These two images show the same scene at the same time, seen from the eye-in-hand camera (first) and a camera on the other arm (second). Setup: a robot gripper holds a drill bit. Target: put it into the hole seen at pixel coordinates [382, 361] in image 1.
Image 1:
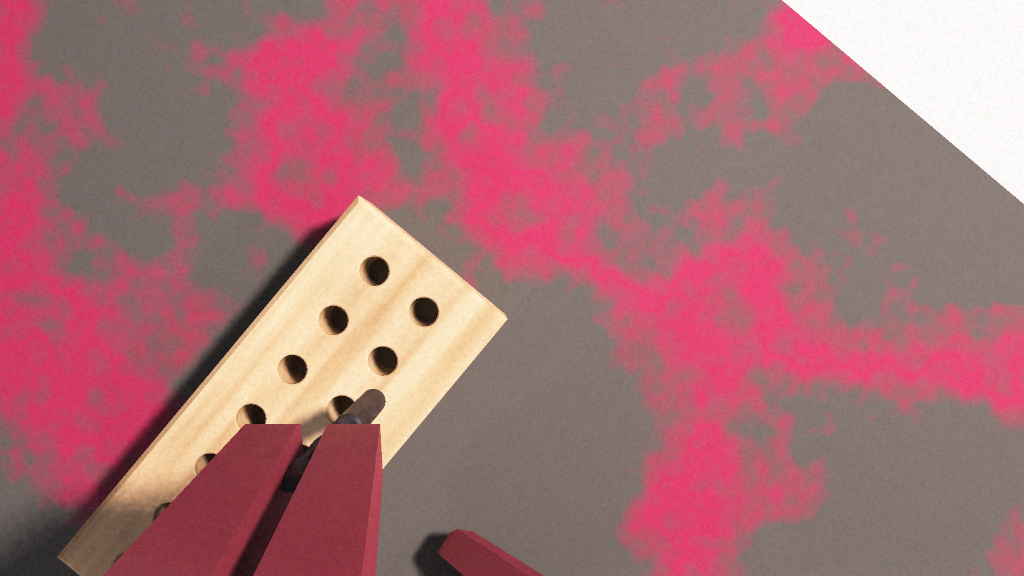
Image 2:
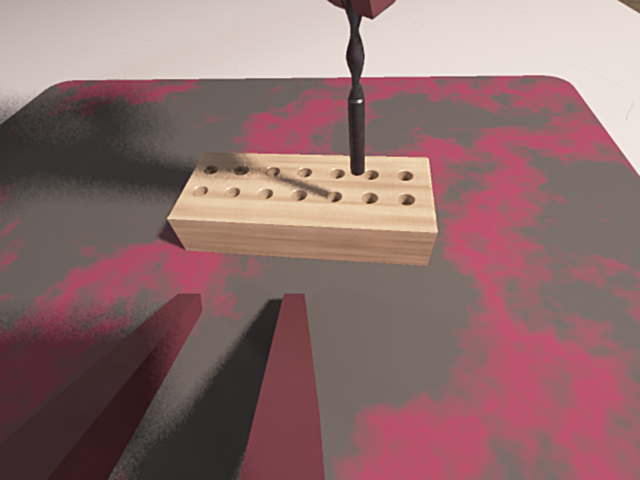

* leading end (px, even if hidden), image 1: (373, 400)
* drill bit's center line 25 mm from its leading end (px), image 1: (350, 425)
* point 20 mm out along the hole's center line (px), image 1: (369, 371)
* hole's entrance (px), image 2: (369, 197)
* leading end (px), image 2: (357, 172)
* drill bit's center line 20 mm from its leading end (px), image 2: (356, 121)
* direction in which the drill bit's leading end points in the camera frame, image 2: [0.10, 0.64, 0.76]
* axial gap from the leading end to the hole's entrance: 16.4 mm
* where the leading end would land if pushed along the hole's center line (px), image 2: (356, 204)
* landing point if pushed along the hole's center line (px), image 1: (383, 390)
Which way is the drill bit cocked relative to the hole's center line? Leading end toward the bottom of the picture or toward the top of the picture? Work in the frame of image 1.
up
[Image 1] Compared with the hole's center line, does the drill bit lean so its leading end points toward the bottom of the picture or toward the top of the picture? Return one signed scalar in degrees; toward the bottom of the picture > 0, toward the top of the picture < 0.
-2
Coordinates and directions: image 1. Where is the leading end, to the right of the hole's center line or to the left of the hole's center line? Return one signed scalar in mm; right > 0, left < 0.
0.3
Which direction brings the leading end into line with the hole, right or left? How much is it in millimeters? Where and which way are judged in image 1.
0.3 mm left
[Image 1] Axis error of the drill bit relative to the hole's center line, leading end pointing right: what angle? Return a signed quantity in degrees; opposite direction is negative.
1
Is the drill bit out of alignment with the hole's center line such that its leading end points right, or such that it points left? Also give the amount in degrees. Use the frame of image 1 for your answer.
1 degree right
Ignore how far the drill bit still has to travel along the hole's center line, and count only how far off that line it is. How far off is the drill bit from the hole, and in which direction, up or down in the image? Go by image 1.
6.5 mm down
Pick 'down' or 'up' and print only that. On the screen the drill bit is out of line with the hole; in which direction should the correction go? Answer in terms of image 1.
up
